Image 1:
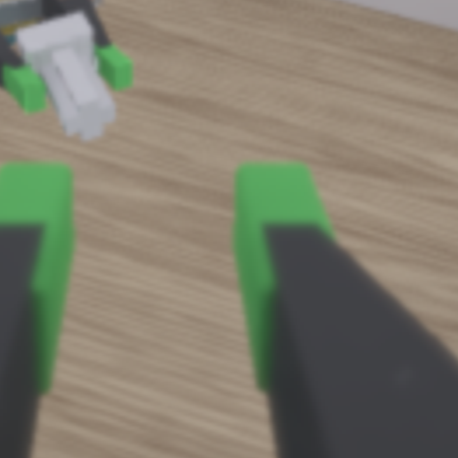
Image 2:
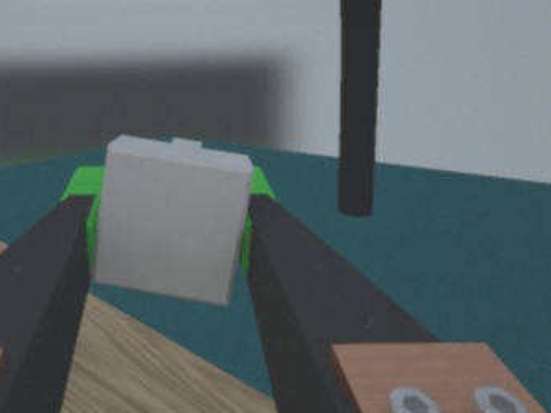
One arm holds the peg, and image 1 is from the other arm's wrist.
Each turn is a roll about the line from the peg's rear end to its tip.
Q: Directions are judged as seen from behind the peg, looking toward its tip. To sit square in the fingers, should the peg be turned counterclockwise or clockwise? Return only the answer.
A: counterclockwise
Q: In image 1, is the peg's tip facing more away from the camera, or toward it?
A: toward
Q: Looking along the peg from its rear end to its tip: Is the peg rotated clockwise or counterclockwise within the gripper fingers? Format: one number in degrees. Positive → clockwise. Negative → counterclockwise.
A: +9
